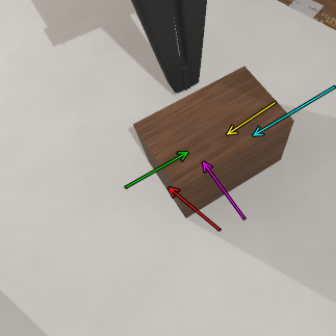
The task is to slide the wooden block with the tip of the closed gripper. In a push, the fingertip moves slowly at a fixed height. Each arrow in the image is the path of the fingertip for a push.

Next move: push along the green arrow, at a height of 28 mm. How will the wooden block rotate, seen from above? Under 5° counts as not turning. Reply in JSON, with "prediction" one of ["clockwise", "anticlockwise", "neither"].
{"prediction": "neither"}
